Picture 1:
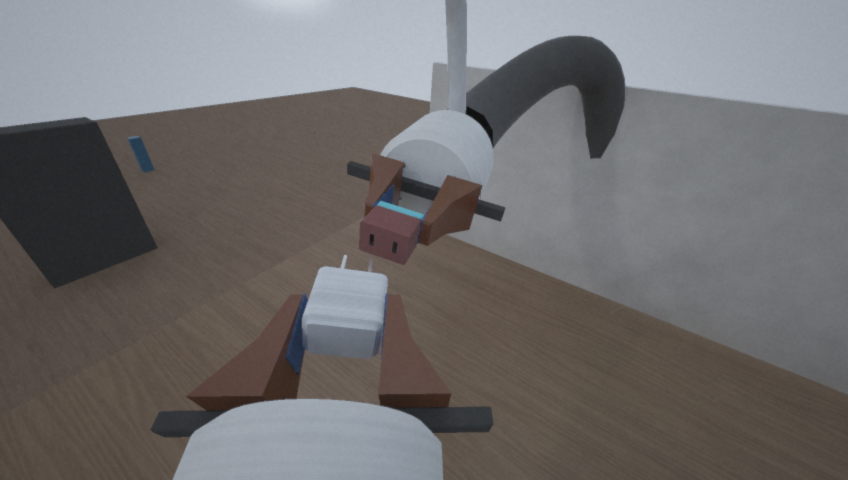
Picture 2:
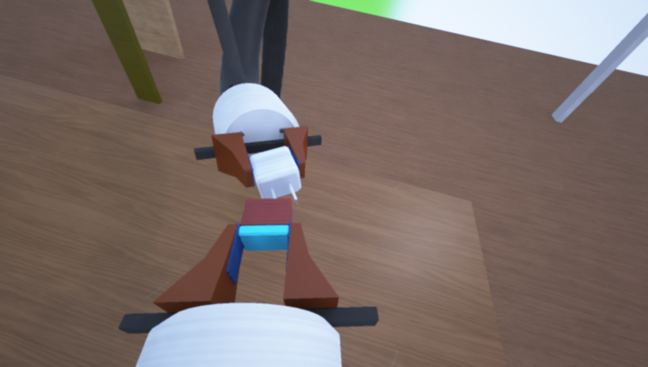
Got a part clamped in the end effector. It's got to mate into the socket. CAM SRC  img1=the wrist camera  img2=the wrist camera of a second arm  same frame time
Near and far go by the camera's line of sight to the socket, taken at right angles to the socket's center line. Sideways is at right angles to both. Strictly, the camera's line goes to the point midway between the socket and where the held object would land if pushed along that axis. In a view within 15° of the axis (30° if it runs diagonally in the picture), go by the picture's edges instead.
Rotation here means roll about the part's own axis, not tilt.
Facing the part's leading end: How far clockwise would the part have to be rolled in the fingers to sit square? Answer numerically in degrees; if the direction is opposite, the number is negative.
10.4
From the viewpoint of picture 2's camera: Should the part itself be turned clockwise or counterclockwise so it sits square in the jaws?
Clockwise
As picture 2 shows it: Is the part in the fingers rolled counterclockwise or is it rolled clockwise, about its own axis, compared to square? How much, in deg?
Counterclockwise, 10.4°
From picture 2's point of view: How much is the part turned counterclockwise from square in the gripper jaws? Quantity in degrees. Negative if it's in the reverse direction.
10.4
